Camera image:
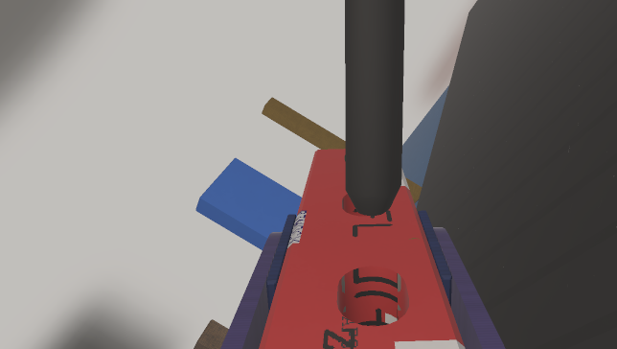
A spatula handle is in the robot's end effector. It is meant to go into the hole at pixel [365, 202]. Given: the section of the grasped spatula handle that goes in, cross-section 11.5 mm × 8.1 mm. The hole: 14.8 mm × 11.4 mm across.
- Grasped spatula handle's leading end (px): [373, 208]
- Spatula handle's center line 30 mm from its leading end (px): [375, 31]
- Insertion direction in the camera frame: [0.03, 0.97, 0.23]
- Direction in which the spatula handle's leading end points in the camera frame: [0.00, 0.99, 0.15]
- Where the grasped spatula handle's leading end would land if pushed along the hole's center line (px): [374, 265]
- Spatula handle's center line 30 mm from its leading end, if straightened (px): [370, 31]
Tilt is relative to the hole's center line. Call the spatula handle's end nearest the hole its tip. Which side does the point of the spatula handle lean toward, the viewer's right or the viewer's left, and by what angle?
The viewer's left, 2°
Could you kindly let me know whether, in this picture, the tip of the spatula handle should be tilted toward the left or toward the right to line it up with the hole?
The tip should be tilted toward the right.
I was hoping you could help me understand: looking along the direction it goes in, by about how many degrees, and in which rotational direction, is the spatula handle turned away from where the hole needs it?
29° clockwise
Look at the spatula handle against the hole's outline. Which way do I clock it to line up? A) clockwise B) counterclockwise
B
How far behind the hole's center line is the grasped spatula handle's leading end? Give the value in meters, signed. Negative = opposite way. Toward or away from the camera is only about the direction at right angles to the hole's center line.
-0.026
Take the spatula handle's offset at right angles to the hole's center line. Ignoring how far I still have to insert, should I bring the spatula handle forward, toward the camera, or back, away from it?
I should bring it back.
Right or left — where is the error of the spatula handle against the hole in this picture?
Right
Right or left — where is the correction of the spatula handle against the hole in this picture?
Left
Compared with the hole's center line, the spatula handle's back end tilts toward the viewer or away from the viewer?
Away
